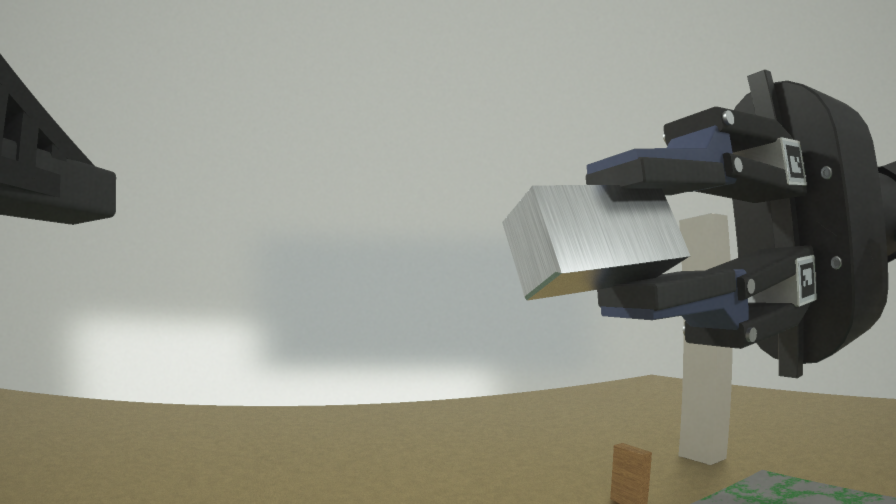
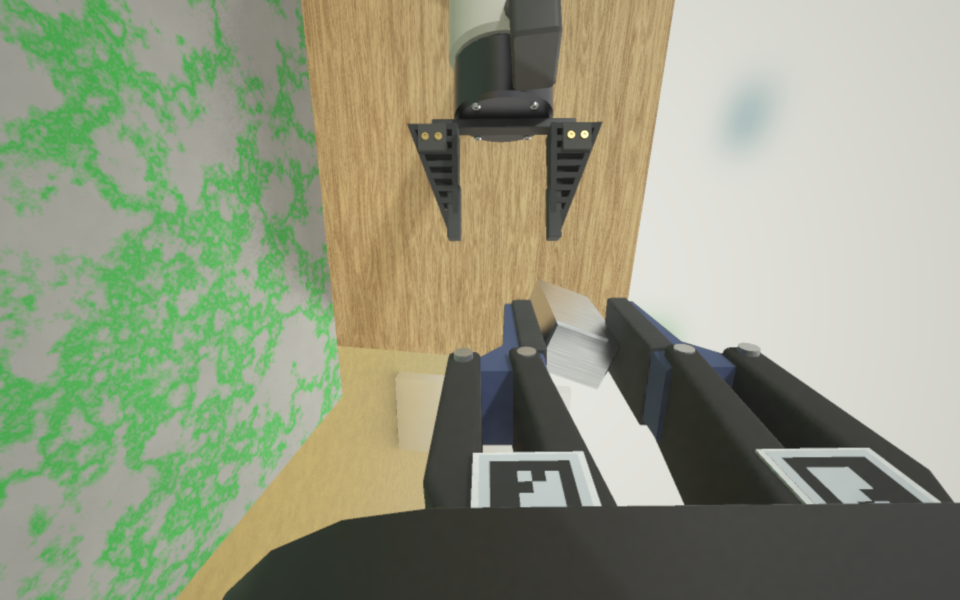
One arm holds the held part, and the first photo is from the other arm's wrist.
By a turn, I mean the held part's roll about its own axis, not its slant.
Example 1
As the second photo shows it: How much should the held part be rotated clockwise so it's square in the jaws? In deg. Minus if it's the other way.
-22.1

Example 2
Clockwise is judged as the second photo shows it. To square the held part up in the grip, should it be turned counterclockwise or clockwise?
counterclockwise

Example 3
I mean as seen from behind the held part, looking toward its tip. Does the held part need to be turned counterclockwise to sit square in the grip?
yes
